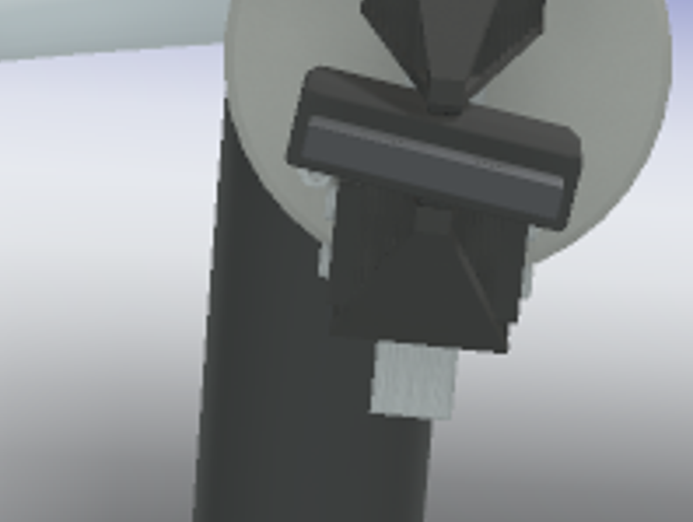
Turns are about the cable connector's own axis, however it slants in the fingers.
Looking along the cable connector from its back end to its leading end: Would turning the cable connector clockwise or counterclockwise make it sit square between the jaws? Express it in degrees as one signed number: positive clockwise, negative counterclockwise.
8
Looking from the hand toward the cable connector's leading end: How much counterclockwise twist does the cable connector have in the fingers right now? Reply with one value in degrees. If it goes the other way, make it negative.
8
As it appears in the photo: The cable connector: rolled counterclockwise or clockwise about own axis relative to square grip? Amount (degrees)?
clockwise, 8 degrees
